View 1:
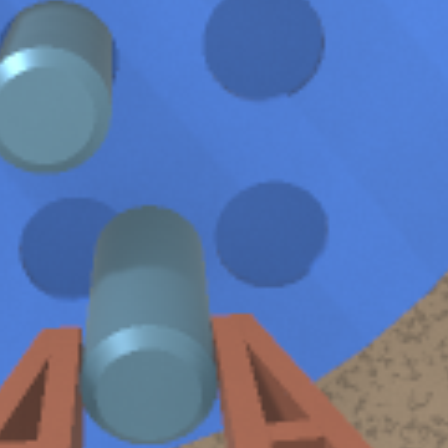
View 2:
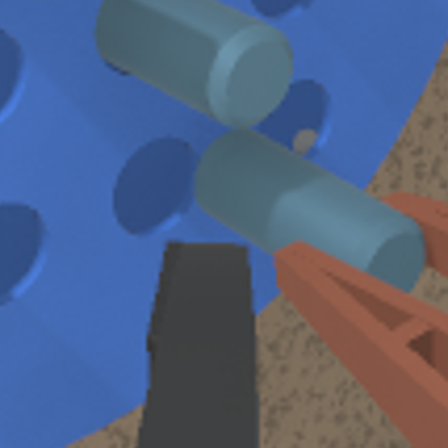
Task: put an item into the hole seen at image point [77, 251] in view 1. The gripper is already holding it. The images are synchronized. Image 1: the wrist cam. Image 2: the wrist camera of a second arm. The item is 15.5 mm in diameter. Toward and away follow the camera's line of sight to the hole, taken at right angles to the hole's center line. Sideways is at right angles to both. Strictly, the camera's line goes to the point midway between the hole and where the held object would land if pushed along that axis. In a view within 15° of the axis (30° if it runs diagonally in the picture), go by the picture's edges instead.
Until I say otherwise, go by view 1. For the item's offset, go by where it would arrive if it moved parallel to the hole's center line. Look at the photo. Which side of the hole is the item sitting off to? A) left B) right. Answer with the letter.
B
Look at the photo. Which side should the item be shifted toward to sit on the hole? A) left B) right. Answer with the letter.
A
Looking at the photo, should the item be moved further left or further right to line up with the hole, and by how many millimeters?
Further left, 11 mm
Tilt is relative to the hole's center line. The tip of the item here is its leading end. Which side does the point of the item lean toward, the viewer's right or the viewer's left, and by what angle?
The viewer's right, 2°
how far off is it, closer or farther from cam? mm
closer, 2 mm
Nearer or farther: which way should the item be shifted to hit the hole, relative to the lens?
Farther
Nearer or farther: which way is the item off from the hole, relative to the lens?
Nearer
